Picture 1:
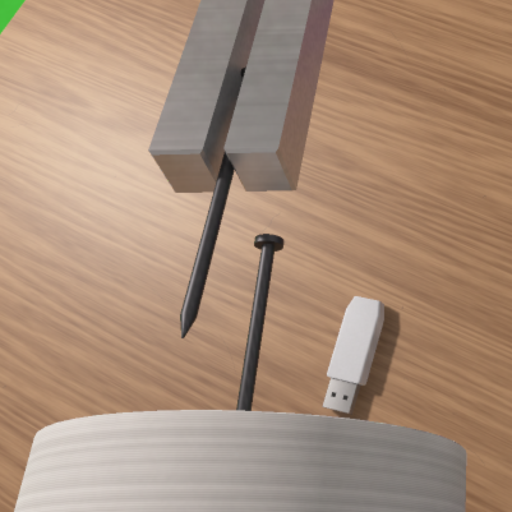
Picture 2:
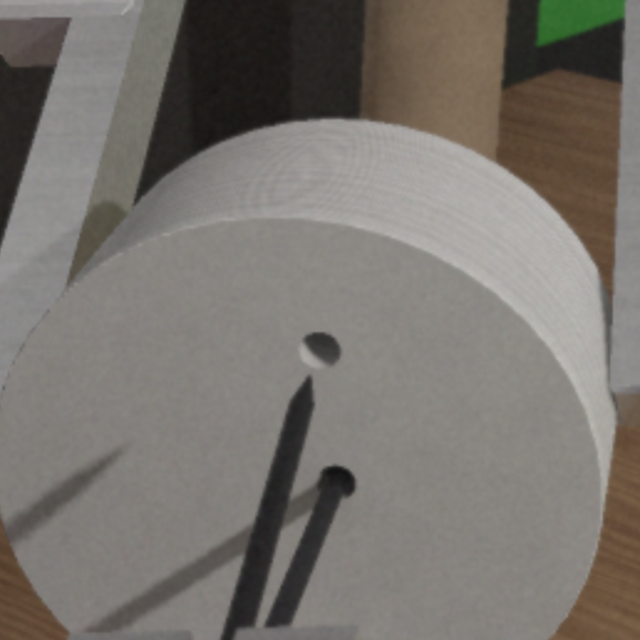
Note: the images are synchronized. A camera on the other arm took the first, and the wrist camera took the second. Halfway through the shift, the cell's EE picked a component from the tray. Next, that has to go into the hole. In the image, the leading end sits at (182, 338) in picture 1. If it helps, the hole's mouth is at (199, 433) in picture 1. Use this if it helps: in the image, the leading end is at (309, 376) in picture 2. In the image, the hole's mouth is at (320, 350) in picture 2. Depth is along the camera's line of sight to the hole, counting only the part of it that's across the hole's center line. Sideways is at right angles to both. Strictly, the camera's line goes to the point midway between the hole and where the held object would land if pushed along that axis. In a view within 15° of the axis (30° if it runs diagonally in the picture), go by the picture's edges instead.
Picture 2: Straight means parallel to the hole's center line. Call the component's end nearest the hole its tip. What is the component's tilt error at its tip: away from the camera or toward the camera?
The tip is off by 10° toward the camera.
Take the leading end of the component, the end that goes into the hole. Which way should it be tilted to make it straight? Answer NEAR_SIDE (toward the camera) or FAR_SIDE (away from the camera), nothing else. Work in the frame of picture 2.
FAR_SIDE
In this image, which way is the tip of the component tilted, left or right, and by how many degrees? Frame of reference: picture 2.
Left, 8 degrees
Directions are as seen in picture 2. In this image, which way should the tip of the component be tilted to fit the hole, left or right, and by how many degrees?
Right, 8 degrees
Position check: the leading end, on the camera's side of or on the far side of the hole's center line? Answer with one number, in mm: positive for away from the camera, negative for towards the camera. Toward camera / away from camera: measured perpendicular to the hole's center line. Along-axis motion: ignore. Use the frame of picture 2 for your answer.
-4.4
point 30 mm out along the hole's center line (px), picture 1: (242, 188)
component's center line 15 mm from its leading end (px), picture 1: (211, 229)
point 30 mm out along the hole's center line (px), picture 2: (186, 621)
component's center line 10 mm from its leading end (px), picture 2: (278, 486)
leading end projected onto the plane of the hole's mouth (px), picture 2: (343, 308)
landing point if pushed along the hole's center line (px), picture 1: (165, 426)
